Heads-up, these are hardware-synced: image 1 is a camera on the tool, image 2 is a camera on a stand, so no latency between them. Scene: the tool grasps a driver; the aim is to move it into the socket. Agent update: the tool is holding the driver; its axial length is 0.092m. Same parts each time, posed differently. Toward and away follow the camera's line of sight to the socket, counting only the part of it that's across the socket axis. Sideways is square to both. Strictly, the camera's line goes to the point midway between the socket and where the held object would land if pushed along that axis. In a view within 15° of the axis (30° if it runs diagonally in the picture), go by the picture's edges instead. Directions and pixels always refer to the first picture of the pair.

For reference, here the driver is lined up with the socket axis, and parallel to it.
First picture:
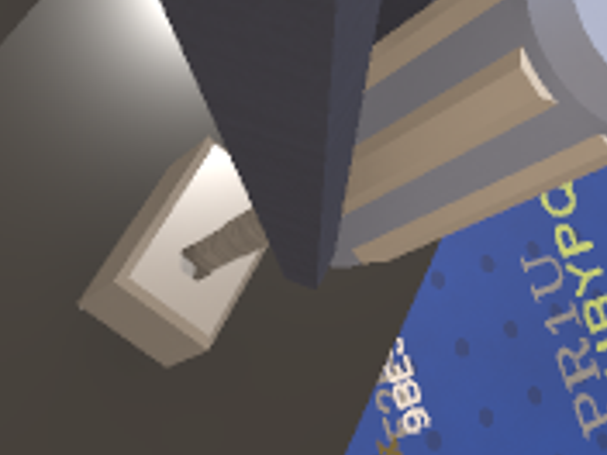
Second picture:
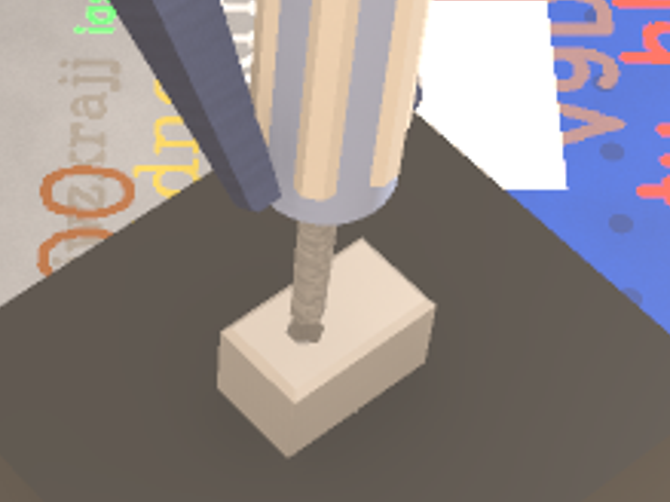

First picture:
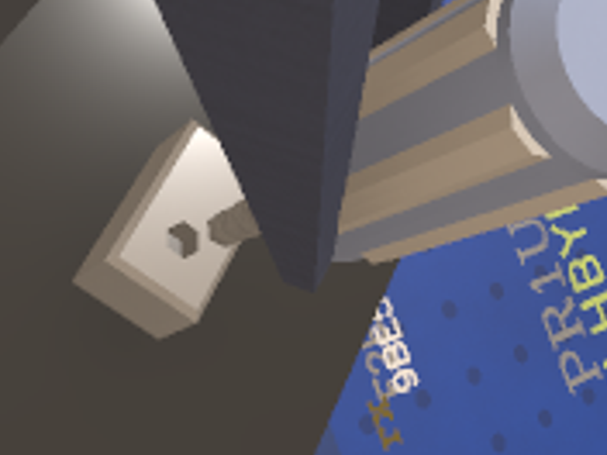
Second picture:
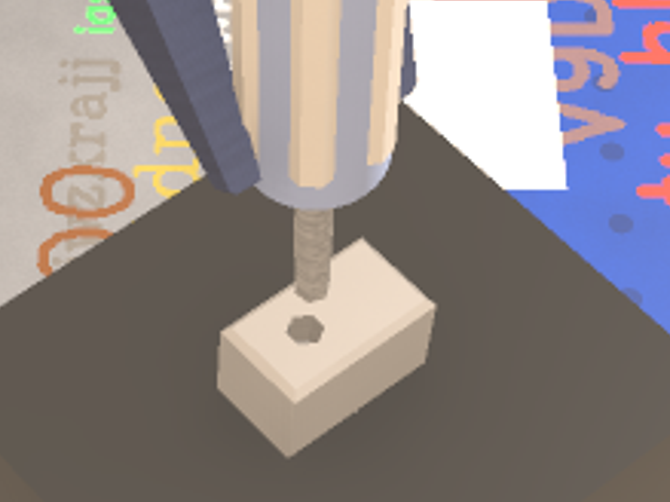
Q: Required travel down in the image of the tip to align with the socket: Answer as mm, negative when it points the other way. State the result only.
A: -1.8
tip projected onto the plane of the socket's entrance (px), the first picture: (187, 249)
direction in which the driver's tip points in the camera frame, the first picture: [-0.51, 0.23, 0.83]

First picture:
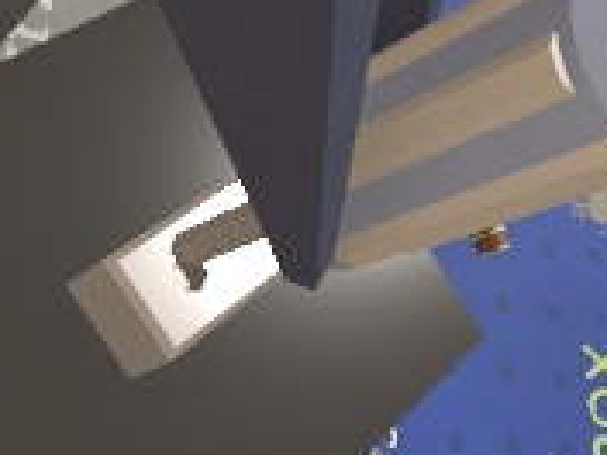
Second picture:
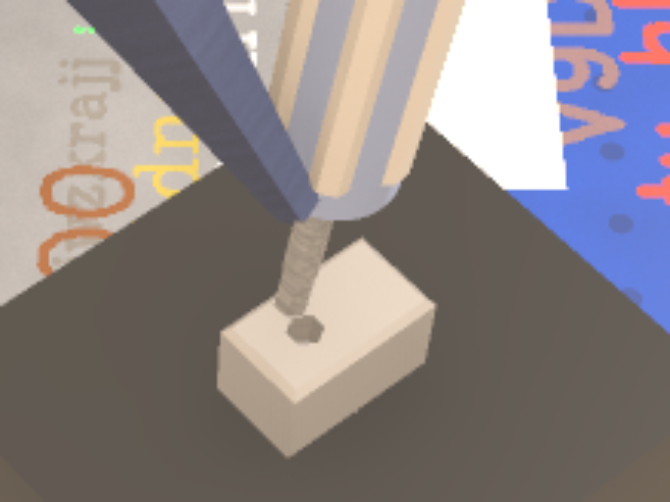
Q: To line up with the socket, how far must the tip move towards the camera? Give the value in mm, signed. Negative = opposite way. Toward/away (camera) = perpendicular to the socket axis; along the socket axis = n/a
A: -0.7
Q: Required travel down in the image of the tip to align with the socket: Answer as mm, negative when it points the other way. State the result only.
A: 3.6
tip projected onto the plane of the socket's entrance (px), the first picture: (175, 256)
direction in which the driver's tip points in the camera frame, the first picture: [-0.63, 0.28, 0.73]
